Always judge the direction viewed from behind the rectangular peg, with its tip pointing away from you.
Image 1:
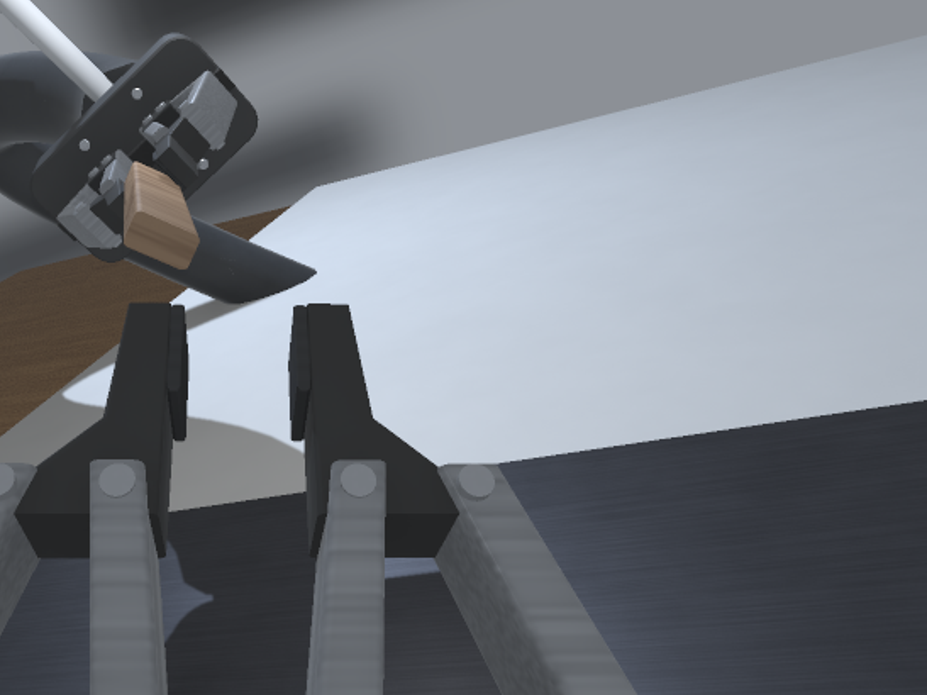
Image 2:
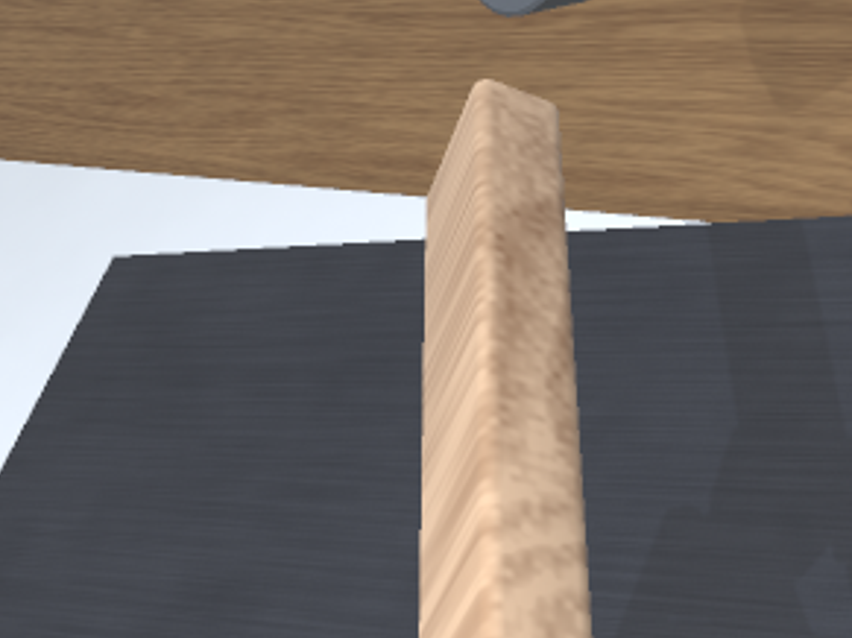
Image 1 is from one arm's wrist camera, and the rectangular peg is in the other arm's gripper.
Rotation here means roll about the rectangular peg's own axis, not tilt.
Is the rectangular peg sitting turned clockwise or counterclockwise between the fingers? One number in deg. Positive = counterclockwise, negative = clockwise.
-22
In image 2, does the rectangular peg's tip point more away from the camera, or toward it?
Away
